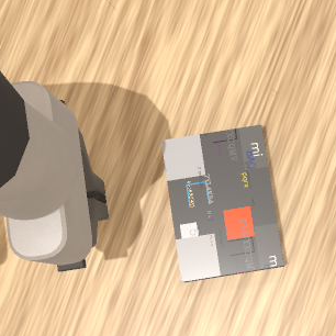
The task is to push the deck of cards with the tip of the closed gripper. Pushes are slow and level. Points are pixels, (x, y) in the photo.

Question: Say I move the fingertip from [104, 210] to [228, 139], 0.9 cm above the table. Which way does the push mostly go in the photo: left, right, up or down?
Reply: right

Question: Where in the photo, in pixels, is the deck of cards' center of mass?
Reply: [223, 203]

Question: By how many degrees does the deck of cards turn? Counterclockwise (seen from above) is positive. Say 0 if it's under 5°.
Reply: -44
